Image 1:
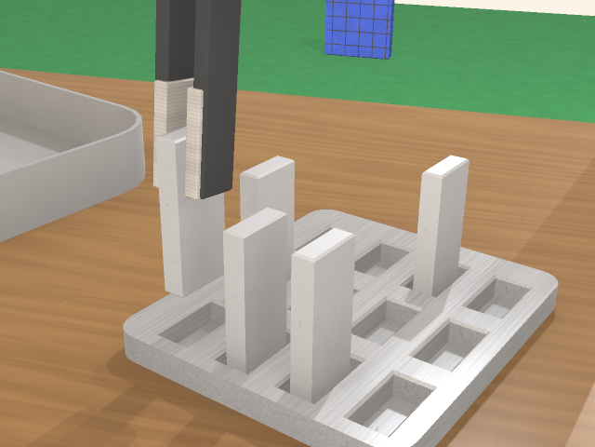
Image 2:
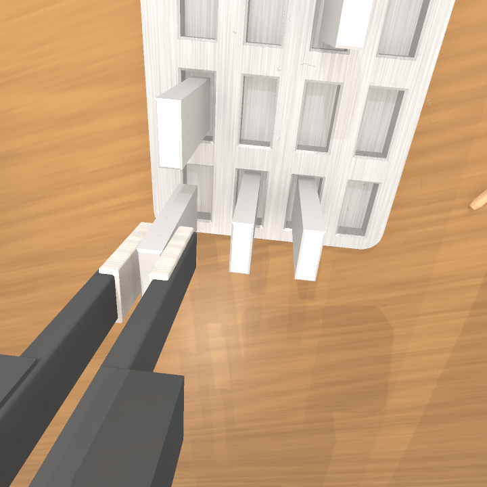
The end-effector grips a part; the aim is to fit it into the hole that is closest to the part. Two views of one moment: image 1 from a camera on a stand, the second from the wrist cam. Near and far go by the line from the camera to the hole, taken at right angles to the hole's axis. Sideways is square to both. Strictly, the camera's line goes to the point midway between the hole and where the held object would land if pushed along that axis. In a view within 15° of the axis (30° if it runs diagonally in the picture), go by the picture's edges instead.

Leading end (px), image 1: [196, 283]
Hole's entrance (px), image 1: [199, 321]
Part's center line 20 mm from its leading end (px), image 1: [194, 230]
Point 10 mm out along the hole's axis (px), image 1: [198, 296]
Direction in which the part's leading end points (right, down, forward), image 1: [-0.01, 0.91, 0.43]
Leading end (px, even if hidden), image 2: [188, 207]
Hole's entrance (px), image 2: [196, 194]
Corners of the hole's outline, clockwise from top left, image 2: [182, 164], [211, 167], [210, 221], [183, 218]
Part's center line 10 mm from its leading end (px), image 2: [183, 216]
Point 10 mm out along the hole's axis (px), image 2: [192, 202]
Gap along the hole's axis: 15.1 mm
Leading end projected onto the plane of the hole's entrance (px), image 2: [195, 193]
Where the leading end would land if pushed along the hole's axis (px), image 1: [198, 320]

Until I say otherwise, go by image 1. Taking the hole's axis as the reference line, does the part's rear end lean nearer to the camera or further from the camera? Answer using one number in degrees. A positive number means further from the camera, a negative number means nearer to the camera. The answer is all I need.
0

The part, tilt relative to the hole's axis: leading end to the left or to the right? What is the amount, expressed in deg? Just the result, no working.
0°
